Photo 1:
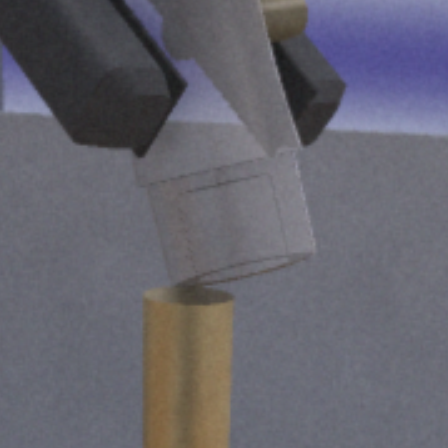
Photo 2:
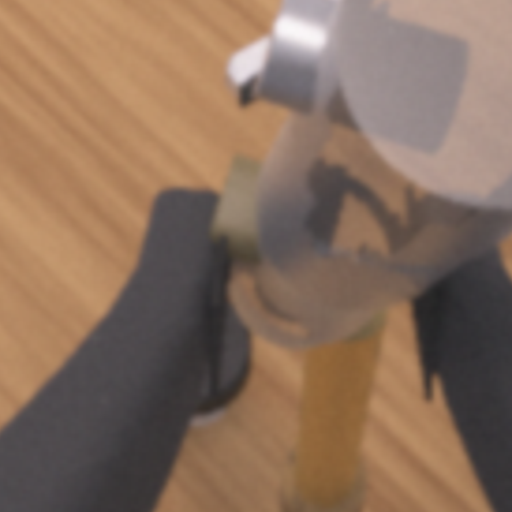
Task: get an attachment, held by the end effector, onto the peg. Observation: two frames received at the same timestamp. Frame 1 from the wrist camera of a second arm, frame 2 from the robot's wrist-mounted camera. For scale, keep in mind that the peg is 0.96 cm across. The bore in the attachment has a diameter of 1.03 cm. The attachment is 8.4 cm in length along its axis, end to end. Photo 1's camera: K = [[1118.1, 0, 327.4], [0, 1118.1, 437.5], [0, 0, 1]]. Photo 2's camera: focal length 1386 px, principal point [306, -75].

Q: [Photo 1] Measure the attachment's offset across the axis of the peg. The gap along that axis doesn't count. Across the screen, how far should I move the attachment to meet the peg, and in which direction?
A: 5.8 mm to the left

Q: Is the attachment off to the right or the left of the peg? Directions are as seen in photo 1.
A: It's off to the right.

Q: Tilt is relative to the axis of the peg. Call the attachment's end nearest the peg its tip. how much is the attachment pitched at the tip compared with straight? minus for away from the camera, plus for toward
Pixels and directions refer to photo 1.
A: +5°

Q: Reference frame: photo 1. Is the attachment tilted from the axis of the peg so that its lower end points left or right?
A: right

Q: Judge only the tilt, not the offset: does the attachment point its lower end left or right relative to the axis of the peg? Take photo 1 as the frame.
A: right

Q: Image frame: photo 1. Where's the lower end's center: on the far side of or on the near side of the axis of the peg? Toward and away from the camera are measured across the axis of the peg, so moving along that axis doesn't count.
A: far side

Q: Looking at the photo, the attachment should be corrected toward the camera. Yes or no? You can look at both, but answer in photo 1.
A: Yes

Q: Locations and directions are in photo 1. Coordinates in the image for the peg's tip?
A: [188, 295]

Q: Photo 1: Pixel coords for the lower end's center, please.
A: [244, 269]

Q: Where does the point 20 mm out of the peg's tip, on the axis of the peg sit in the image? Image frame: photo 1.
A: [192, 98]

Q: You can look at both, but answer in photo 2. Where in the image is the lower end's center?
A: [296, 278]

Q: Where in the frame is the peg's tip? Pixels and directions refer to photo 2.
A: [349, 303]

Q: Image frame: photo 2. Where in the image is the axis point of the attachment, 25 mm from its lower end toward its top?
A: [332, 236]

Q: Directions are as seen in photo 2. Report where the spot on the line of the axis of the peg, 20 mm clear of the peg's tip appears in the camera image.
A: [360, 226]

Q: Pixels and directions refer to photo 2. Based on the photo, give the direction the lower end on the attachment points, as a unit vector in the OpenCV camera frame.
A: [-0.16, 0.41, 0.90]

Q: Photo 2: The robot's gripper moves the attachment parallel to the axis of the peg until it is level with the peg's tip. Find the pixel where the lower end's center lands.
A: [295, 287]

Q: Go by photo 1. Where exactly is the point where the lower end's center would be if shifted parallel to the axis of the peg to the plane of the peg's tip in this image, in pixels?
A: [243, 291]
